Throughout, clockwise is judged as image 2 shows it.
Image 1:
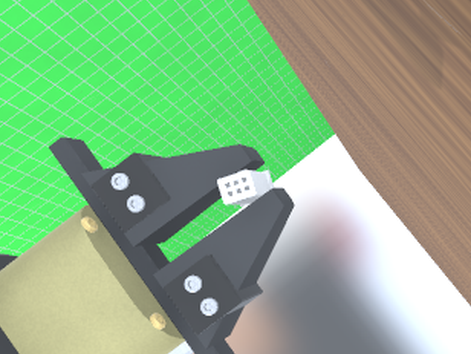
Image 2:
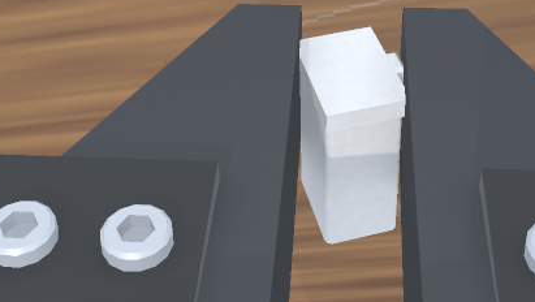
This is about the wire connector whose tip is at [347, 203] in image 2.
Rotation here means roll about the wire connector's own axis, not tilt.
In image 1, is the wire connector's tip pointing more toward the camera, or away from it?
Toward
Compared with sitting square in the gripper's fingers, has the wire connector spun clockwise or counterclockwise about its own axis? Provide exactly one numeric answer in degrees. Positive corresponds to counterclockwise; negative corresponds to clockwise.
19
